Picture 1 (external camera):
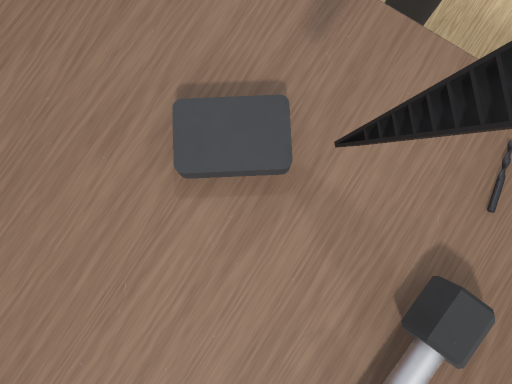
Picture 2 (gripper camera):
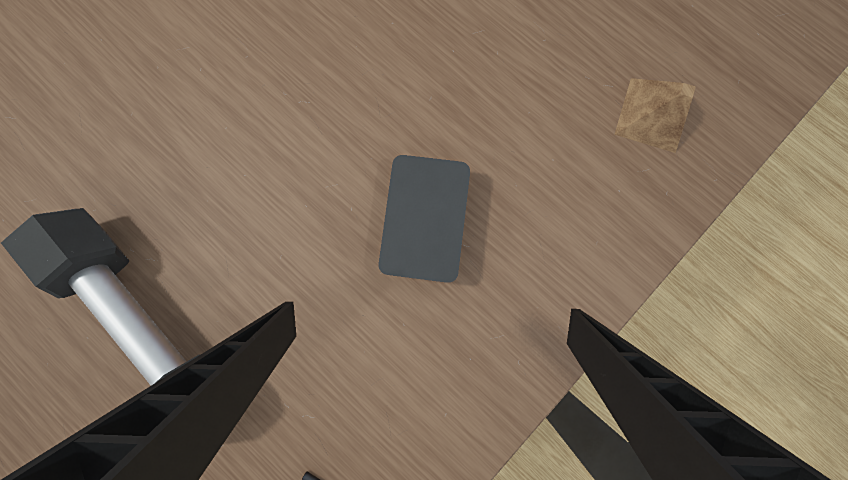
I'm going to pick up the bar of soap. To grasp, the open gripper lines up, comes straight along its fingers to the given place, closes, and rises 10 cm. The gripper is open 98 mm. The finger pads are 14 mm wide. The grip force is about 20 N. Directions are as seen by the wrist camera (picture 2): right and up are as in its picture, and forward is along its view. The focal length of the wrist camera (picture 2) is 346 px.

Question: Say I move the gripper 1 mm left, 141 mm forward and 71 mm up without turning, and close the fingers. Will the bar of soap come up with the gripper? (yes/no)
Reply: yes

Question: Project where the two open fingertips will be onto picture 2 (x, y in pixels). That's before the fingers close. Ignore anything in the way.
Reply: (361, 185) and (489, 187)

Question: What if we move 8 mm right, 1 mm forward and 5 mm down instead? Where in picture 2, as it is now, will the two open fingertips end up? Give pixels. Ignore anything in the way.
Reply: (317, 333) and (588, 340)

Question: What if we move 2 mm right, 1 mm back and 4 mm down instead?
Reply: (301, 330) and (576, 338)

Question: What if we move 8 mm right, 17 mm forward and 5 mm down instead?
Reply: (330, 322) and (571, 329)
